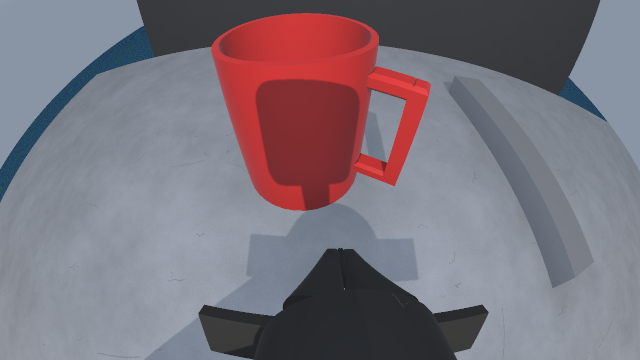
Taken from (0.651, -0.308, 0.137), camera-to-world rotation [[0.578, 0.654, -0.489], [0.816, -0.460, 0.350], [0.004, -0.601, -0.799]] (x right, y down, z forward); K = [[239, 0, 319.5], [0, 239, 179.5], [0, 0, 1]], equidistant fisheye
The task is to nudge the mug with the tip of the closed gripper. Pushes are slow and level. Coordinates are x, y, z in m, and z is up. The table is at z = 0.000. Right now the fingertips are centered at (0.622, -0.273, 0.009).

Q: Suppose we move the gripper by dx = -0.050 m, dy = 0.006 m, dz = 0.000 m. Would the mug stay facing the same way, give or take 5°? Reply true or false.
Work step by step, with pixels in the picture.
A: The push goes from (340, 253) to (300, 188).
In the picture, it goes mostly up.
The center of mass is at (308, 121). Projected to the push's height, it's at (309, 157).
The push's line passes left of the center of mass.
Pushing up, left of the center of mass, turns it clockwise.
Answer: false

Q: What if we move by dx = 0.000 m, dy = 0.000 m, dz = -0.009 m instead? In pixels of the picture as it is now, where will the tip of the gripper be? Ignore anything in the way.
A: (338, 258)
